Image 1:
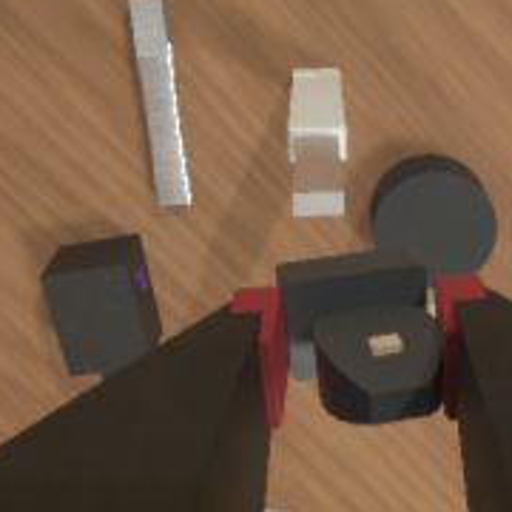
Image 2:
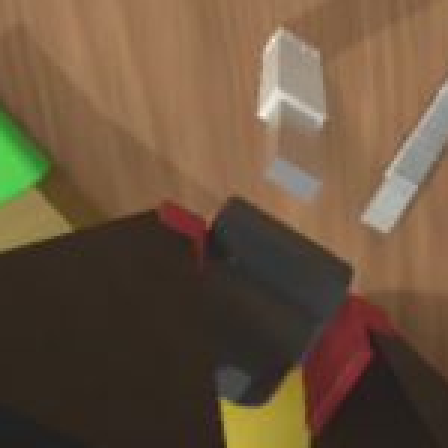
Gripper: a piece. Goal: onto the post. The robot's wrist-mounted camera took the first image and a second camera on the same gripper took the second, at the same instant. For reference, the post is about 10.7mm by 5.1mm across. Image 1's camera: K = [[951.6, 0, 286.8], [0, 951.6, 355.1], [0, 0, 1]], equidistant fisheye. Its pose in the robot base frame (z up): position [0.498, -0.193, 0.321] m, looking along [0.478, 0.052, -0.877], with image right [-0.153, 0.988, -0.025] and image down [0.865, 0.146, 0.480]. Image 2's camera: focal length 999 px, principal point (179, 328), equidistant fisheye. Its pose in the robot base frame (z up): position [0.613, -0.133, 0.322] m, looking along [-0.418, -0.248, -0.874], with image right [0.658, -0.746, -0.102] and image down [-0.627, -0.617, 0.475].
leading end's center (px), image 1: (347, 301)
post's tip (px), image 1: (318, 203)
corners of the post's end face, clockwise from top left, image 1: (292, 193), (343, 192), (344, 214), (293, 215)
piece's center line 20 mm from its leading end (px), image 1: (374, 354)
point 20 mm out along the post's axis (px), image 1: (319, 239)
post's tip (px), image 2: (293, 180)
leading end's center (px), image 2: (268, 272)
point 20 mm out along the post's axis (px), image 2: (293, 217)
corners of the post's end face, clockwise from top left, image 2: (277, 156), (322, 183), (308, 203), (263, 176)
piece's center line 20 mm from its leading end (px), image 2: (241, 325)
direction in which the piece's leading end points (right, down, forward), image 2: [0.27, -0.41, 0.87]
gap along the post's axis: 48.2 mm
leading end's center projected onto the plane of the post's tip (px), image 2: (273, 169)
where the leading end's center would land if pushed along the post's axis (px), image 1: (339, 202)
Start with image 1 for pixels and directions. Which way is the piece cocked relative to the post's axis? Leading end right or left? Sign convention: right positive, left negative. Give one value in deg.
-10
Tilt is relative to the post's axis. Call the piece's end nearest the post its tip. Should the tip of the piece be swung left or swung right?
It should be swung right.
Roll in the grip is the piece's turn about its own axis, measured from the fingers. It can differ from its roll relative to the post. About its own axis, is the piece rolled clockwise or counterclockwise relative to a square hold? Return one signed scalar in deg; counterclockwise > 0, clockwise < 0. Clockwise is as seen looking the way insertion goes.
0
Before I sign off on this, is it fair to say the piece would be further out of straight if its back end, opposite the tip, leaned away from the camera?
No
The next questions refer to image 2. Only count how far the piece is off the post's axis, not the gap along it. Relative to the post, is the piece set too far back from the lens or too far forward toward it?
Too far forward toward the lens, 2.2 mm.
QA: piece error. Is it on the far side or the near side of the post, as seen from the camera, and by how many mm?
Near side, 2.2 mm
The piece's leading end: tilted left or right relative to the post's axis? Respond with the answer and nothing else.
right
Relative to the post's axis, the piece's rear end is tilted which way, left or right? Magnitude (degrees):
left, 10°
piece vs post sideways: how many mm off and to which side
3.9 mm, left
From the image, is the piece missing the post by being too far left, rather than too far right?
Yes
